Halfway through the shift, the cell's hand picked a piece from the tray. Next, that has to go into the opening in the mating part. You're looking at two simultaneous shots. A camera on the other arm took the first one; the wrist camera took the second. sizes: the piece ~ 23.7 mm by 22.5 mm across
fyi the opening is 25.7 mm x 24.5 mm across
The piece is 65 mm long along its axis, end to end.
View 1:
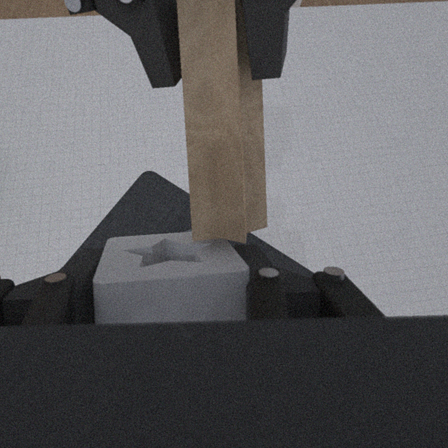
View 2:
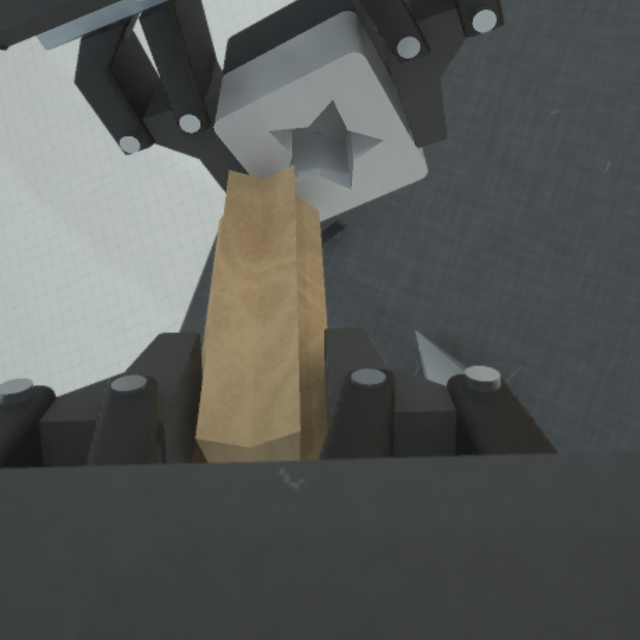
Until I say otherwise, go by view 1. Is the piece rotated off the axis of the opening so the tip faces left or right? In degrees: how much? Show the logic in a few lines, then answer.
Tip at (225, 230)
50 mm back along its center line: (216, 56)
If it were straight, that would be at (221, 58)
The difference has a component of 5.3 px left
At about 3.53 px/mm, that's 5.3 / 3.53 = 1.5 mm
Its tail end leans asin(1.5 / 50) = 2° that way, so its tip points right
Answer: Right, 2 degrees

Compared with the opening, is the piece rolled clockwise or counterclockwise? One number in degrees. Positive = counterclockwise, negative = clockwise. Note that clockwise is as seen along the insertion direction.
-25

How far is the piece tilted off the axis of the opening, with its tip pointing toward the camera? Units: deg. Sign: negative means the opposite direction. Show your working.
If it were straight, the piece would be seen about 75° from end-on
It's seen about 71° from end-on
Its tail end leans 75 - 71 = 4° toward the camera, so its tip points away from the camera
Answer: -4

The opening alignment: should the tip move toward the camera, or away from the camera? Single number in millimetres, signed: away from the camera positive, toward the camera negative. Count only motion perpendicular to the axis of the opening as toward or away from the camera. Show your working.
View 1: tip at (225, 230), opening at (168, 251)
View 2: tip at (267, 202), opening at (324, 150)
Let g be the gap along the axis, d the offset away from view 1's camera, and s the offset to the right in view 1
s ≈ 16.7 mm
In view 1 it looks 5.1 mm out along the axis: 0.95 g + 0.31 d - 0.03 s = 5.1
In view 2 it looks 11.1 mm out along the axis: 0.6 g + 0.76 d + 0.23 s = 11.1
Solving: g = 3.7 mm, d = 6.6 mm
Answer: -6.6

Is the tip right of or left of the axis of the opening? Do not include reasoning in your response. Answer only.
Right

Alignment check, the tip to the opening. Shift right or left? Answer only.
Left
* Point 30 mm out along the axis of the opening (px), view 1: (164, 144)
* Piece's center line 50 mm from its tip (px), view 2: (260, 384)
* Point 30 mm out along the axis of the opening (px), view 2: (331, 246)
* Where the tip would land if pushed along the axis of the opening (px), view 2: (267, 192)
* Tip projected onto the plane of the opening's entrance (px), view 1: (226, 242)
